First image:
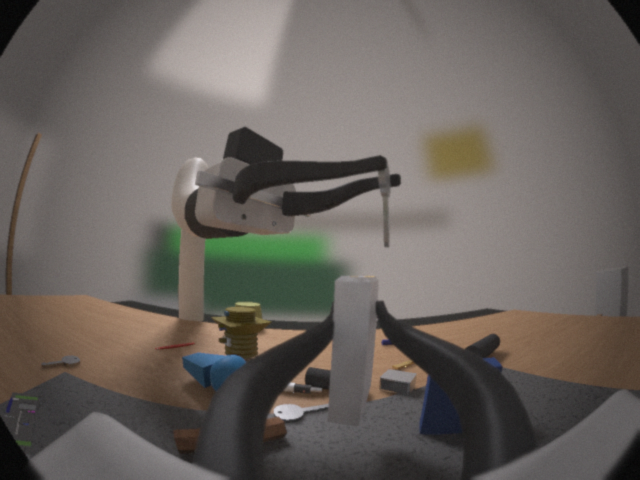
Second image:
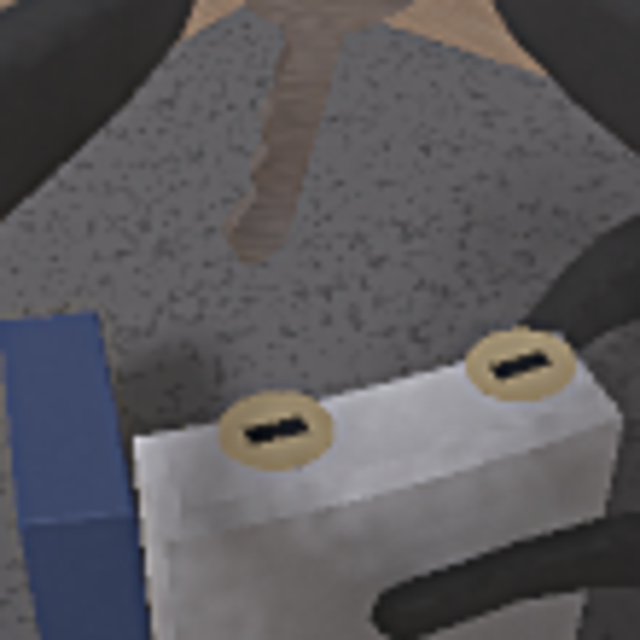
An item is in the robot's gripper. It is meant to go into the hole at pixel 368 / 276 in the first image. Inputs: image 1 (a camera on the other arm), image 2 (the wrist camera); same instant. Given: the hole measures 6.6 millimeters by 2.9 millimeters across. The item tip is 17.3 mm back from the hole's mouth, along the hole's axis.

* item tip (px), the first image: x=386, y=247
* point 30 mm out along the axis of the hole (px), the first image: x=369, y=226
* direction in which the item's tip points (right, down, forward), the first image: [0.03, 1.00, 0.08]
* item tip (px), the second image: x=247, y=256
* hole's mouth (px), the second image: x=276, y=430
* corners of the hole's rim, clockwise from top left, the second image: x=242, y=428, x=302, y=415, x=310, y=432, x=249, y=446
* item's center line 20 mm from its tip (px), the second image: x=290, y=101
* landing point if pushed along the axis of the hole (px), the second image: x=250, y=368
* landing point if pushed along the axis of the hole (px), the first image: x=386, y=276

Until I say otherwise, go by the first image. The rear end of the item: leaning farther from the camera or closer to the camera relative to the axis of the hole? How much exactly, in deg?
14.1° closer

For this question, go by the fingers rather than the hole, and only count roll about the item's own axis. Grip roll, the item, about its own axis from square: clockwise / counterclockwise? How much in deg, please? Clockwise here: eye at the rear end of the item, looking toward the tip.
12.1° counterclockwise

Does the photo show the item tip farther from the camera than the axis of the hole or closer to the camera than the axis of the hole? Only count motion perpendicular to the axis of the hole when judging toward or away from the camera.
closer

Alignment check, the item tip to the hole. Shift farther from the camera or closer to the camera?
farther

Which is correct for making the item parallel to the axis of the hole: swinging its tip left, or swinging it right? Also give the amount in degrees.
1.2° left
